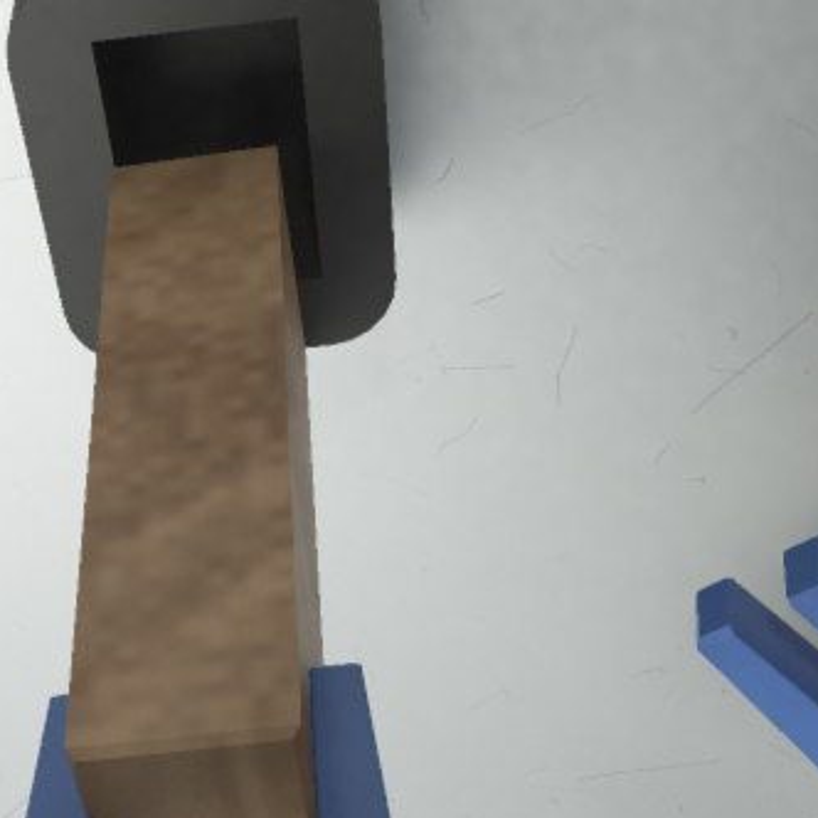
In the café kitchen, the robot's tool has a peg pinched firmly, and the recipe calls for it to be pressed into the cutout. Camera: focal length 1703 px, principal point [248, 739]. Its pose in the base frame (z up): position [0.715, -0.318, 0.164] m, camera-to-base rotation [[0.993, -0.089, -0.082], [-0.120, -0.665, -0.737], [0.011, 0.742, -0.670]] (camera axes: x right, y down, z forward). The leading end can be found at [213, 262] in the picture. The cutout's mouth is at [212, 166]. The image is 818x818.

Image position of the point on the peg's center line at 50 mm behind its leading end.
[212, 535]

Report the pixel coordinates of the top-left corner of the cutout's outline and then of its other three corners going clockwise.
[90, 41], [297, 17], [322, 277], [138, 297]

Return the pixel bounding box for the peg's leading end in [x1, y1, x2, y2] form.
[120, 149, 298, 364]

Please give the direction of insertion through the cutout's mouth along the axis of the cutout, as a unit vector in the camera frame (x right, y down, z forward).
[-0.01, -0.74, 0.67]

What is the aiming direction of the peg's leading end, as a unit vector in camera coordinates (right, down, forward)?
[-0.01, -0.74, 0.67]

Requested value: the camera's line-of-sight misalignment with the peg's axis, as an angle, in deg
32 degrees

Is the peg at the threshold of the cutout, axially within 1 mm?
Yes

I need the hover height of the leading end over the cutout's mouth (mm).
0.1 mm

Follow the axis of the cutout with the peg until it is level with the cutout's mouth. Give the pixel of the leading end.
[213, 262]

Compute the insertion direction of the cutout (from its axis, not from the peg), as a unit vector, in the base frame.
[0.00, 0.00, -1.00]

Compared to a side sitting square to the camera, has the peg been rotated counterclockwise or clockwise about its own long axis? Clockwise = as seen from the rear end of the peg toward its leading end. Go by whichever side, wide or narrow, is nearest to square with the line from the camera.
Counterclockwise

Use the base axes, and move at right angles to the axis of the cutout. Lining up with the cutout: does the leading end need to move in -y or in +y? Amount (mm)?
+y, 12.5 mm

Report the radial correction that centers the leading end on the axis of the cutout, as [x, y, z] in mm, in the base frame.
[1.6, 12.5, 0.0]

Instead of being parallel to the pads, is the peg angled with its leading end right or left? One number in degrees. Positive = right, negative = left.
0

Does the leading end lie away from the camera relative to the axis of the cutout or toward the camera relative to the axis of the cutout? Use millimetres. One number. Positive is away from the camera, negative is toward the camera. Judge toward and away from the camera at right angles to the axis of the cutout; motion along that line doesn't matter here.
+12.6
